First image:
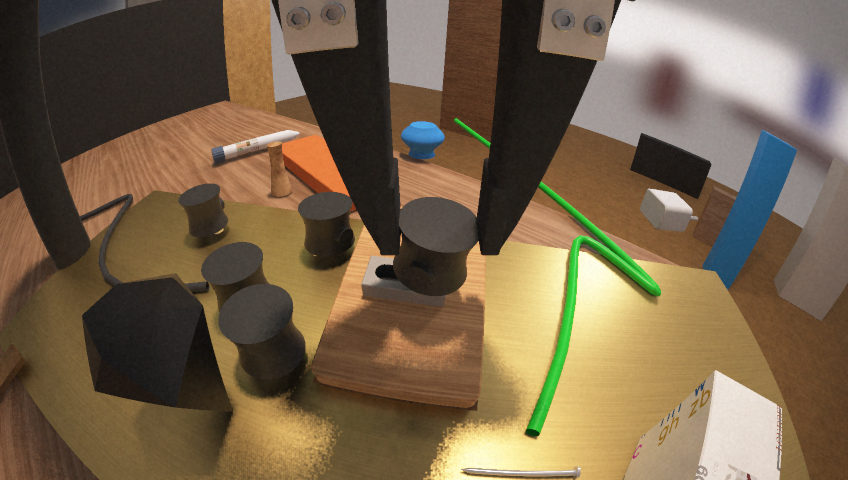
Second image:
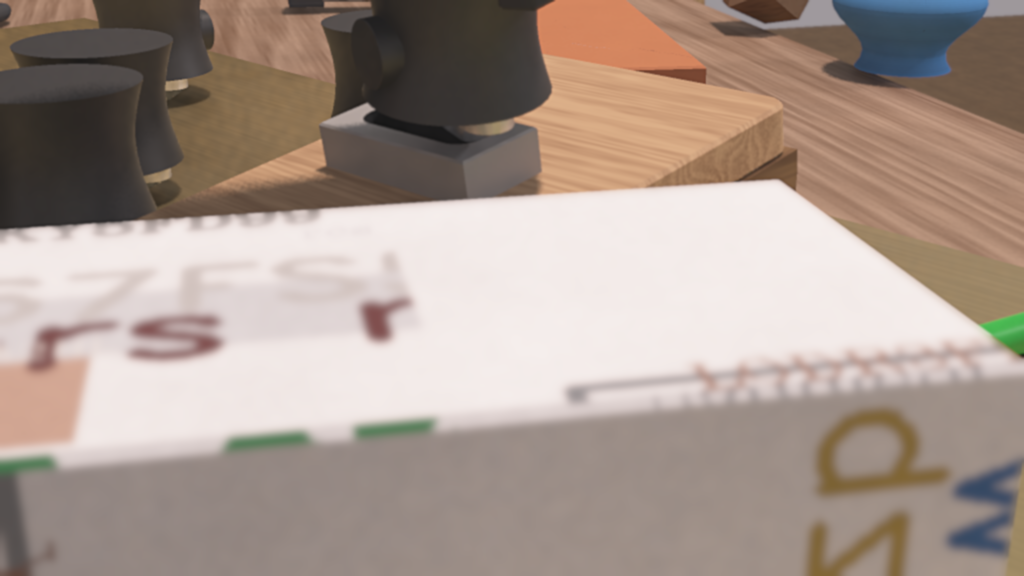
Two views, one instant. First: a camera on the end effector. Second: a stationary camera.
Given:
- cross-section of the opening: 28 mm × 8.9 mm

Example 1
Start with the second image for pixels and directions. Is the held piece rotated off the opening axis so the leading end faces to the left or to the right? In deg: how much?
5° left
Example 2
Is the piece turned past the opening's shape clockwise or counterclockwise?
clockwise
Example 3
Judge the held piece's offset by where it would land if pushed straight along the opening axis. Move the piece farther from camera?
Yes
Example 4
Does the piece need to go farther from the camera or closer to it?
Farther from the camera, by 8 mm.
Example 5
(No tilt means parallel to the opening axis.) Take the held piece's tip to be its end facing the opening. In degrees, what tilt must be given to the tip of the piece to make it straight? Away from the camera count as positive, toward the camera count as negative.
-3°
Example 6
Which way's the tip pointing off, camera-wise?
Away from the camera.
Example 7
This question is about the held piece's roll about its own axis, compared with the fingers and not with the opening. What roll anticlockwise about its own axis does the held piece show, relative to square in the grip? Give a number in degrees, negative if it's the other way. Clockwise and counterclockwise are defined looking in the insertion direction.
-23
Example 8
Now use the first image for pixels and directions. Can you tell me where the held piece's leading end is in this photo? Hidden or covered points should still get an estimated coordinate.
(427, 277)
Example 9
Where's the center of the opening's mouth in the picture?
(406, 274)
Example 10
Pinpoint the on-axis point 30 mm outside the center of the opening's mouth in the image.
(405, 223)
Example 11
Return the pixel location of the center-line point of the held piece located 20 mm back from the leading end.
(435, 244)
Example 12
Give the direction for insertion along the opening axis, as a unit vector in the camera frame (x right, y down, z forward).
[-0.04, 0.73, 0.68]
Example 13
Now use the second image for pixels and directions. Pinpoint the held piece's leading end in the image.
(458, 128)
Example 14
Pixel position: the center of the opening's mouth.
(424, 124)
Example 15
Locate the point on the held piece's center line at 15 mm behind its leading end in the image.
(455, 42)
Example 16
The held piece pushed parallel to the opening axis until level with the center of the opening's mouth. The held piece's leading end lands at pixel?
(459, 136)
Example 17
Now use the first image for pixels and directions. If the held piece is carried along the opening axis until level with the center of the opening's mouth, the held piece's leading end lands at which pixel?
(427, 279)
